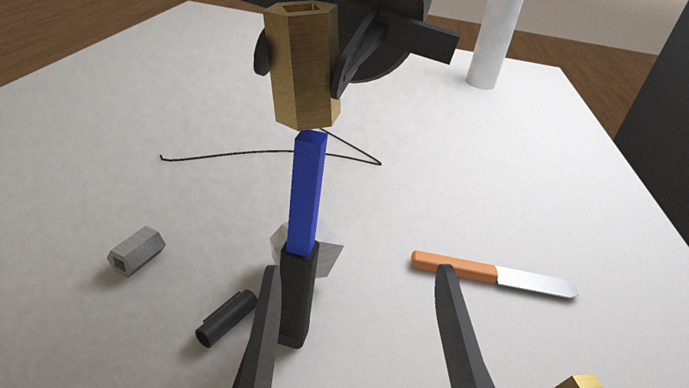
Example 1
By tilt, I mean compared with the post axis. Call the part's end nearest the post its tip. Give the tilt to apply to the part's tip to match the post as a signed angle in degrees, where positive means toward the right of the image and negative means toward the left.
-9°

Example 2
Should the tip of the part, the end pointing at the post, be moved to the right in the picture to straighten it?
No

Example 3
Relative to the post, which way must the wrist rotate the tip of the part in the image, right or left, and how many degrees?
Left, 9 degrees

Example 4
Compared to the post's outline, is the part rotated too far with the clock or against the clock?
against

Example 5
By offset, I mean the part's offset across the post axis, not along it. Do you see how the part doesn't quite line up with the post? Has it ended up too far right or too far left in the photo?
It's ended up too far left.

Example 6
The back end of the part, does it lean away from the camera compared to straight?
Yes
